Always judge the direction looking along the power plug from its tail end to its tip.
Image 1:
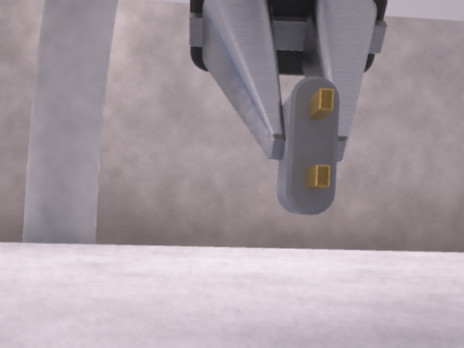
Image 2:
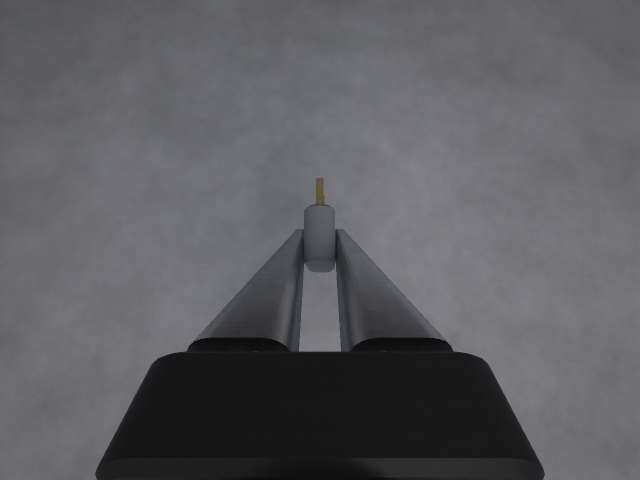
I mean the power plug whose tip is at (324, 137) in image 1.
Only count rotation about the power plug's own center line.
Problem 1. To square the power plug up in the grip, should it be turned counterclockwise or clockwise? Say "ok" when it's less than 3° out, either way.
ok
